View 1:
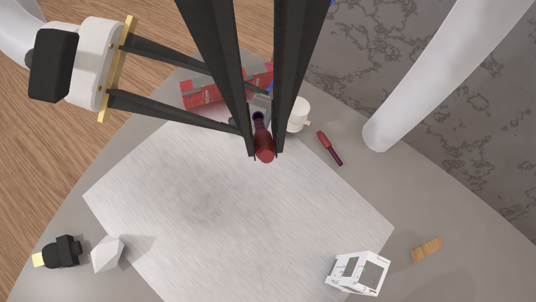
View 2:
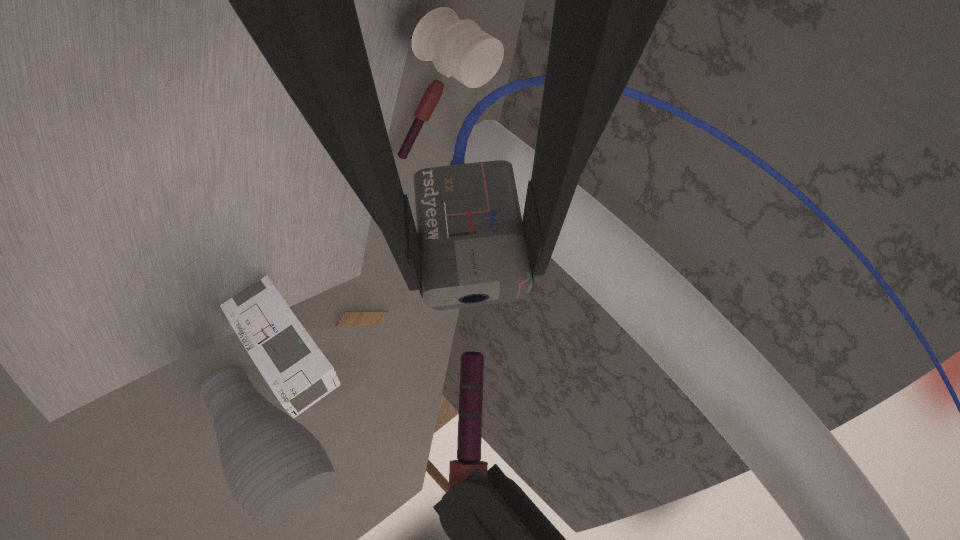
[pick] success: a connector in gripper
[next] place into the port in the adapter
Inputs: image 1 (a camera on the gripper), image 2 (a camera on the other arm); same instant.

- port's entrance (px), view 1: [258, 117]
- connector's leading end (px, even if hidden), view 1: [258, 122]
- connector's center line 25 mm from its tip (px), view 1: [261, 134]
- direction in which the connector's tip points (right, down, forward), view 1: [-0.10, -0.37, 0.92]
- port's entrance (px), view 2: [473, 298]
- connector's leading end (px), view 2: [472, 352]
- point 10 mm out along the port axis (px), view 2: [478, 333]
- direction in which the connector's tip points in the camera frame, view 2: [0.03, -0.97, 0.25]
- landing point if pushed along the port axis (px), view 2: [466, 300]
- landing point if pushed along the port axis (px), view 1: [258, 120]
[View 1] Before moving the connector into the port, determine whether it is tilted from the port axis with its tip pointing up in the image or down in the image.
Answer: up
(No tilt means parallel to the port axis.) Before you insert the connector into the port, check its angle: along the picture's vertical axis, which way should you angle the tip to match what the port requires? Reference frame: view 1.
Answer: Down
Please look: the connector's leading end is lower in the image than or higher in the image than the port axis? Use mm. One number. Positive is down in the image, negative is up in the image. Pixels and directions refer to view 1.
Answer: 2.3
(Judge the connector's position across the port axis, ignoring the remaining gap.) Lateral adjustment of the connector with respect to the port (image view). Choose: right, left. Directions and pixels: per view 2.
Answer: Right
